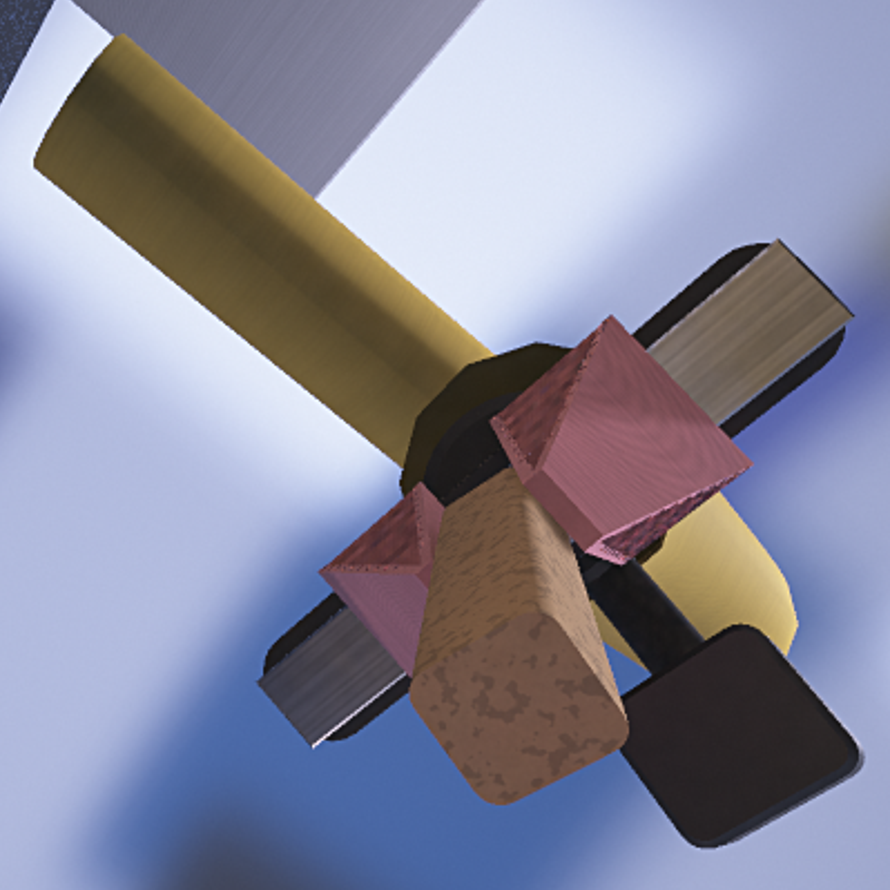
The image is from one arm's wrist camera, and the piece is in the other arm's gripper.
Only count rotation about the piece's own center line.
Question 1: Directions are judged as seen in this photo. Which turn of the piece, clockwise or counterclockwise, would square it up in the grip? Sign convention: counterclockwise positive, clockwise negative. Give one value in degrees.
+8
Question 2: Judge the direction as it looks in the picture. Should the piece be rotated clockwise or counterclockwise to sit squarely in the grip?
counterclockwise
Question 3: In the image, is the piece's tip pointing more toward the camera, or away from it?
toward
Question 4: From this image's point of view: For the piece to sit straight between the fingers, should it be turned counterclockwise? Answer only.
yes
